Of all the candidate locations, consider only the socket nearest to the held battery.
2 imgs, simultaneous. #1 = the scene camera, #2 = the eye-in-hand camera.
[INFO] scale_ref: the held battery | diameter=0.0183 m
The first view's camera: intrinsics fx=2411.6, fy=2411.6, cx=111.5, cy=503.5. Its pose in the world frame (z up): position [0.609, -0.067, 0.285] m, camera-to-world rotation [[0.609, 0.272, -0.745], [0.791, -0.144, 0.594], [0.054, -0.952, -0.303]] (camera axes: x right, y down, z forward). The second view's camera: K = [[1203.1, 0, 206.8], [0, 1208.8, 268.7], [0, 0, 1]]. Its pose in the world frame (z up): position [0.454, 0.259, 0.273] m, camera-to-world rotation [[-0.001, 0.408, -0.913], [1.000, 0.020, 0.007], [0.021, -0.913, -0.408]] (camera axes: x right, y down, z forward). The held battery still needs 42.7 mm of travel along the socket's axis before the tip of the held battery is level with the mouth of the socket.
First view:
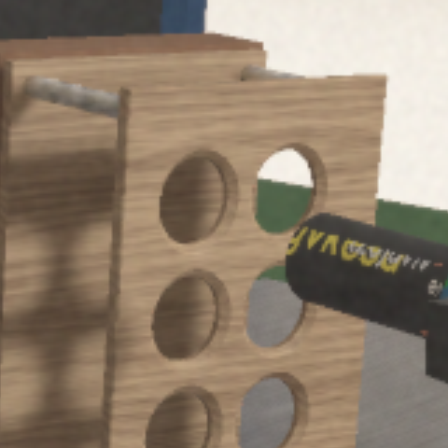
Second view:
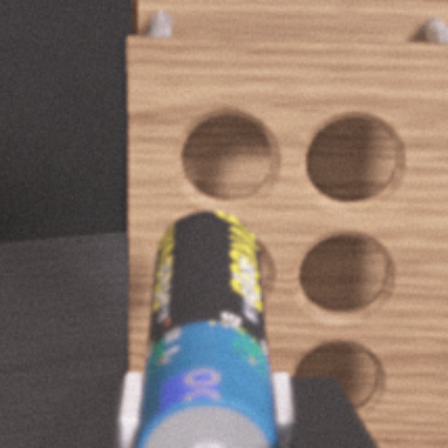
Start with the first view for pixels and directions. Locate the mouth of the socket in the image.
[198, 202]
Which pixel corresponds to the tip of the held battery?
[317, 257]
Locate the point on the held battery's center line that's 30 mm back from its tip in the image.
[422, 287]
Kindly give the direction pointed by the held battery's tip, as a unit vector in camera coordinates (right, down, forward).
[-0.61, -0.27, 0.75]
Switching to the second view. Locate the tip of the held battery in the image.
[207, 258]
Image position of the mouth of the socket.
[226, 161]
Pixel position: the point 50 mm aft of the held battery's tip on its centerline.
[207, 402]
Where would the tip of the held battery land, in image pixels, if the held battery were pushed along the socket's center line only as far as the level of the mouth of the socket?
[207, 176]
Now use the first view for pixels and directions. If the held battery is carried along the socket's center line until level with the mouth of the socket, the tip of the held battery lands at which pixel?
[183, 218]
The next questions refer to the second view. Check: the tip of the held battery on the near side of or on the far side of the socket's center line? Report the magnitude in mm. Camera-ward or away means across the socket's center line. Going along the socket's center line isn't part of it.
Far side, 3.0 mm
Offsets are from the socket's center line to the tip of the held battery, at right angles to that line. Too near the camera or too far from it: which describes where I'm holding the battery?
Too far from it.
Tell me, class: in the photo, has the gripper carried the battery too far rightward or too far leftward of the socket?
It has carried it too far leftward.
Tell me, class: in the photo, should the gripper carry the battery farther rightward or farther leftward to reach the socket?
It should carry it farther rightward.
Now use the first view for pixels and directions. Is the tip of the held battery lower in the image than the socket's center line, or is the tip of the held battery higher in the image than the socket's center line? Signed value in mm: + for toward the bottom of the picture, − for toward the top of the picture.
4.1
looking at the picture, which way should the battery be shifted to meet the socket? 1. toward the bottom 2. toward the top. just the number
2
